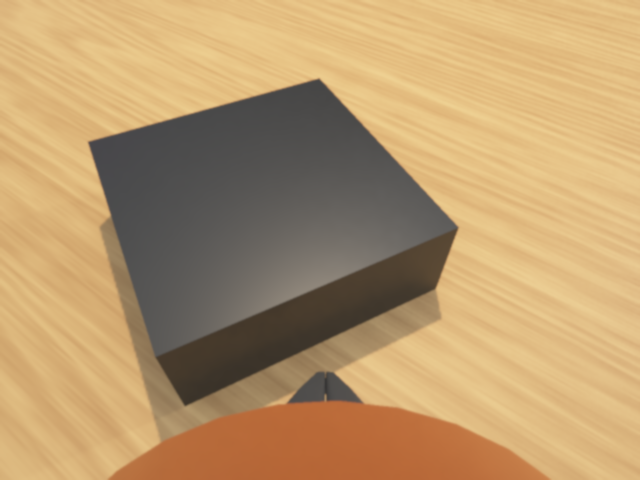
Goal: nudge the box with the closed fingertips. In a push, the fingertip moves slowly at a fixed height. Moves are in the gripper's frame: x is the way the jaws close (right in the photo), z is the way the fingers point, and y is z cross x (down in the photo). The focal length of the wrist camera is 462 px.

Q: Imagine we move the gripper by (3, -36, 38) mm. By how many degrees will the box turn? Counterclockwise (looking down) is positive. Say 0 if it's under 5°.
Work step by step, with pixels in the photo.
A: The push goes from (325, 376) to (335, 258).
In the photo, it goes mostly up.
The center of mass is at (263, 215). Projected to the push's height, it's at (263, 221).
The push's line passes right of the center of mass.
Pushing up, right of the center of mass, turns it counterclockwise.
Answer: 14

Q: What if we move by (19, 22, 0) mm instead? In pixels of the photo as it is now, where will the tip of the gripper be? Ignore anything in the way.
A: (375, 437)

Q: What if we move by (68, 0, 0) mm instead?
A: (519, 381)
